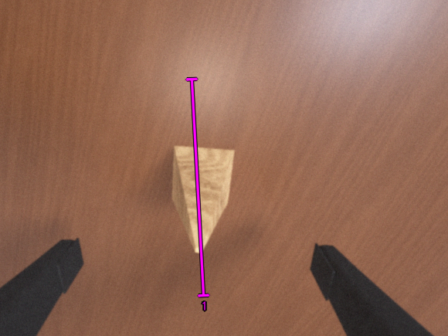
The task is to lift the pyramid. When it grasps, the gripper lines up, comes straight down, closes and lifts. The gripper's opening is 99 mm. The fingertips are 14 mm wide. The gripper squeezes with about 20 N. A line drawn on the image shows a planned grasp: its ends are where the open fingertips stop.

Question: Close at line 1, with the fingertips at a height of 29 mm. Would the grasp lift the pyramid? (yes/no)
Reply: yes
